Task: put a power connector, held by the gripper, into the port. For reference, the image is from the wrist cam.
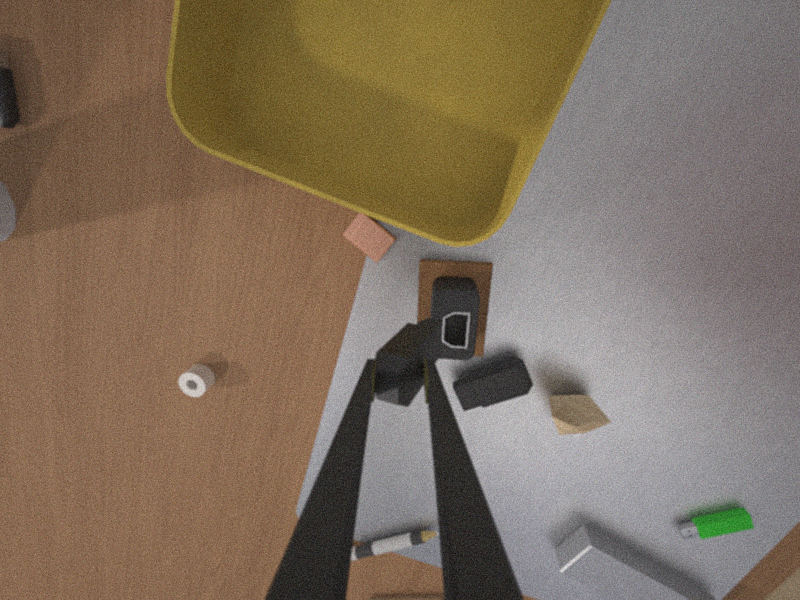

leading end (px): (430, 335)
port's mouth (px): (455, 330)
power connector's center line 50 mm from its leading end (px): (389, 382)
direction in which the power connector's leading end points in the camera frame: [0.42, -0.32, 0.85]
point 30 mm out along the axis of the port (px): (457, 353)
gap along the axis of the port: 28.5 mm
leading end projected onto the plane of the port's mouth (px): (431, 316)
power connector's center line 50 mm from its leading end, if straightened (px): (426, 387)
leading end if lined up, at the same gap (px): (457, 351)
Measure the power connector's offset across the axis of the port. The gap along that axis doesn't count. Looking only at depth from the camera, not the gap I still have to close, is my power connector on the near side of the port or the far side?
It's on the near side.
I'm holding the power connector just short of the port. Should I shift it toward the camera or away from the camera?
I should shift it away from the camera.
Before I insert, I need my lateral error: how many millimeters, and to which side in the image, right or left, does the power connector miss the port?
14.6 mm, left
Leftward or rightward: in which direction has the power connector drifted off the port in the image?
Leftward
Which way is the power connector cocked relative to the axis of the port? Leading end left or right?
right
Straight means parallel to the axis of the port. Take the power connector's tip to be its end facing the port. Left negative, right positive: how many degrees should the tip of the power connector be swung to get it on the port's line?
-18°
